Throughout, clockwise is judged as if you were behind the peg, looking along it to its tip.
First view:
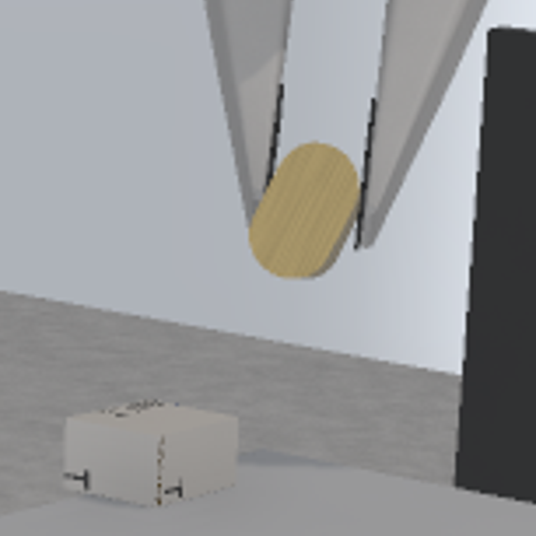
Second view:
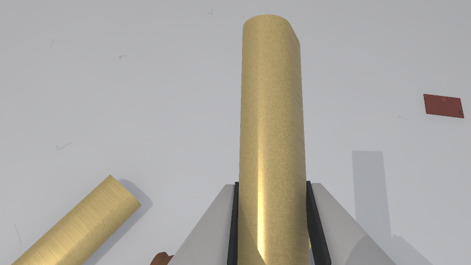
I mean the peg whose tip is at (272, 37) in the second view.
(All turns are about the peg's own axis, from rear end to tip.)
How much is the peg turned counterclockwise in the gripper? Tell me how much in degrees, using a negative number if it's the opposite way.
20.1
